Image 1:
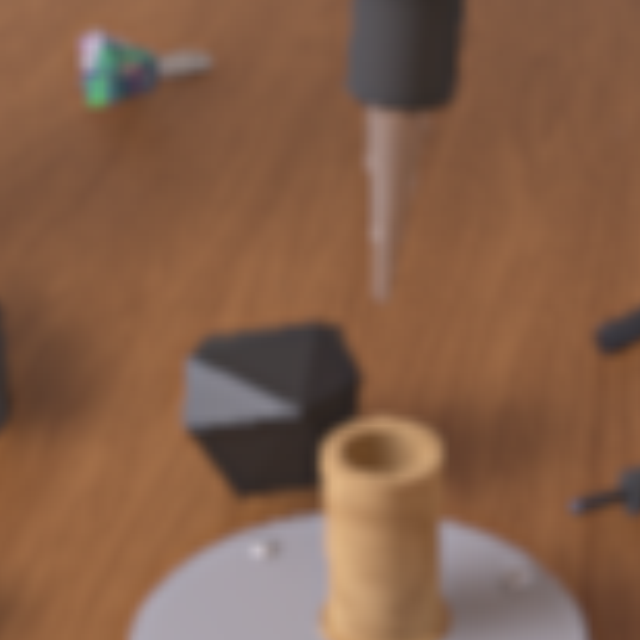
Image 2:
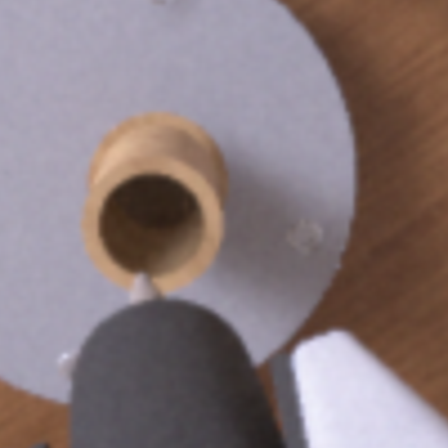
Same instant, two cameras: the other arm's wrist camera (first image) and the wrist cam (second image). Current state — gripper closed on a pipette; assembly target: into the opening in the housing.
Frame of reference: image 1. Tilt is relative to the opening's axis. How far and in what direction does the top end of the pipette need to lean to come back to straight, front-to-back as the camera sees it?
2° toward the camera
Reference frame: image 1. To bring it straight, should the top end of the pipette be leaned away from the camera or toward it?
Lean it 2 degrees toward the camera.
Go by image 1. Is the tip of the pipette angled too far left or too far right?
Too far left
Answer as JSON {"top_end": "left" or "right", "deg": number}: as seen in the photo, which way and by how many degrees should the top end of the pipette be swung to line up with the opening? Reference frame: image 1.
{"top_end": "left", "deg": 5}
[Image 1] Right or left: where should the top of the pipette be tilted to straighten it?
left
